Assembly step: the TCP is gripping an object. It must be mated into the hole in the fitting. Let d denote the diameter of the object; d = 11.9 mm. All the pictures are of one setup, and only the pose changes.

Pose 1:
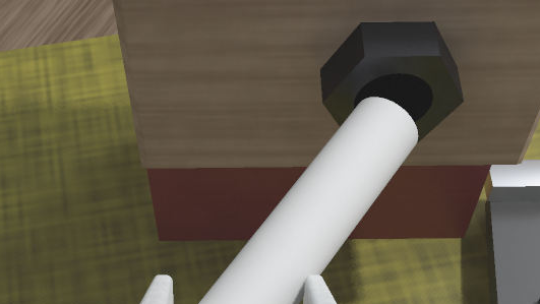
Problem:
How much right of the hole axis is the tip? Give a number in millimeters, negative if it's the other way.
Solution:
-1.6
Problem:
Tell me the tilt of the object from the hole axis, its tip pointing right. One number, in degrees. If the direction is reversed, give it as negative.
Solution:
34
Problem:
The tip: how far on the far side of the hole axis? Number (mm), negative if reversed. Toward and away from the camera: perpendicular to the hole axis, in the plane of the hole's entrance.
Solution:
-1.0

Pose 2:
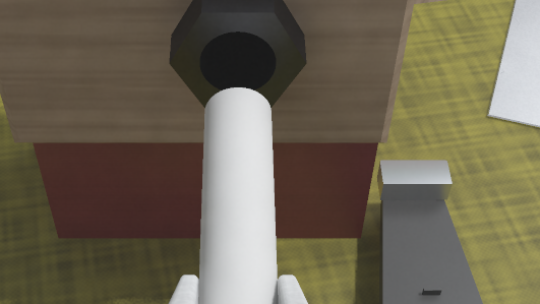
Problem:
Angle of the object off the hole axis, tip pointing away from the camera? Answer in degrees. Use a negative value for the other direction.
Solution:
0
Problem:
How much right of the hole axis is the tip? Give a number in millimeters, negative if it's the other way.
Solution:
0.0
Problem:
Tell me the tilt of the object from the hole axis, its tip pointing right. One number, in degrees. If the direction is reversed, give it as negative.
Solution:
0
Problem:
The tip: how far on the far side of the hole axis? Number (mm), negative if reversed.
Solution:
5.2

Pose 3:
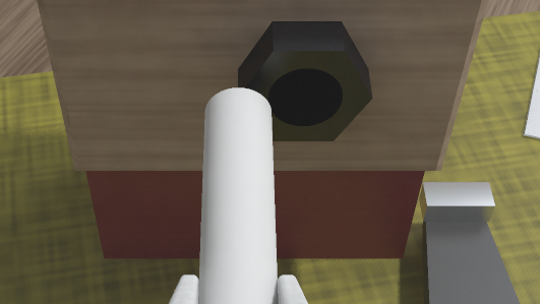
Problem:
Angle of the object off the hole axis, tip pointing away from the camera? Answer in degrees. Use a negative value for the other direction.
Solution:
0
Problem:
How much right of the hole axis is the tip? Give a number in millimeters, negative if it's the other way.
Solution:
-12.1
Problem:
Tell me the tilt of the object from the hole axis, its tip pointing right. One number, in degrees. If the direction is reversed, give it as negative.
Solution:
0
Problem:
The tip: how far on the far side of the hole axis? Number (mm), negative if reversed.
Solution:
-1.1
